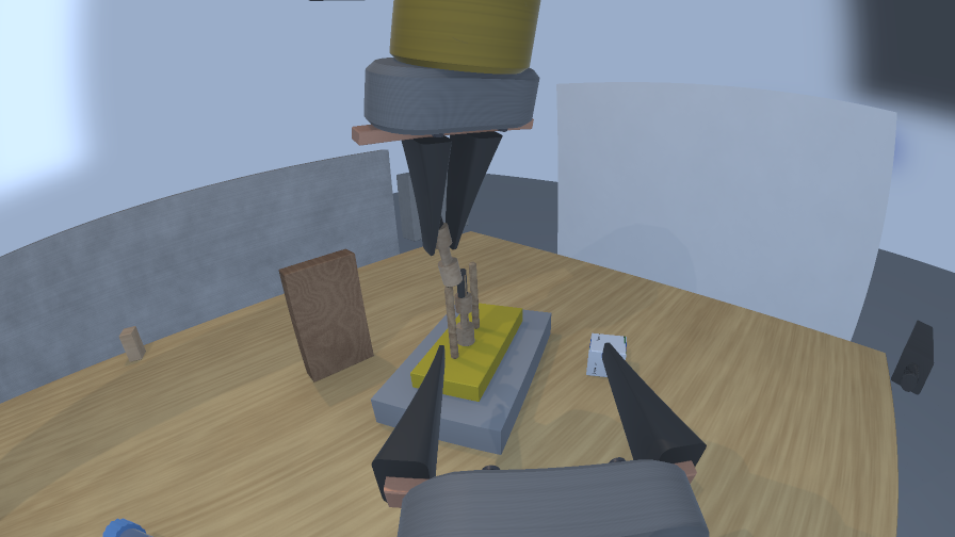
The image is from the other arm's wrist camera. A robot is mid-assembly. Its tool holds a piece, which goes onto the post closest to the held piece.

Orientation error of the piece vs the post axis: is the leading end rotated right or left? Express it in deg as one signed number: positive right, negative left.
10
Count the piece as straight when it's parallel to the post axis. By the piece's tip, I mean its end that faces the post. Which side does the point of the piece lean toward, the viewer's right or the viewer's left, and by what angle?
The viewer's right, 10°
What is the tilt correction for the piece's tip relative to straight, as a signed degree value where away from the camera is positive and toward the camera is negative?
-6°
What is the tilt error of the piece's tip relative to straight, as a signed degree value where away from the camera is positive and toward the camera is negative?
+6°
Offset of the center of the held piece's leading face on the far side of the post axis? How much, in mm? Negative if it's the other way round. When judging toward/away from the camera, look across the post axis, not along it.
1.2
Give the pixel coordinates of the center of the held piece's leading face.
(453, 281)
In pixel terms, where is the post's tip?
(448, 286)
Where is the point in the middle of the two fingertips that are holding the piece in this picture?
(439, 249)
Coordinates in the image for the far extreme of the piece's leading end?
(452, 276)
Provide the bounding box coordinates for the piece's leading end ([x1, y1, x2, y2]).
[443, 276, 462, 287]
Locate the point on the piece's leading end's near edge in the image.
(453, 286)
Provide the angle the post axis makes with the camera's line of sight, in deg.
66
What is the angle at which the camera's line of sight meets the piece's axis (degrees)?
60
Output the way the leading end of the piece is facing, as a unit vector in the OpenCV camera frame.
[0.20, 0.85, 0.48]
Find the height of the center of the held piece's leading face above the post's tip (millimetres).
2.3
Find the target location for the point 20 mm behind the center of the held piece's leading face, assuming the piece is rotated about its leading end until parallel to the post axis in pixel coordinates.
(450, 248)
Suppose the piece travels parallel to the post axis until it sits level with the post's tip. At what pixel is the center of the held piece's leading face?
(453, 285)
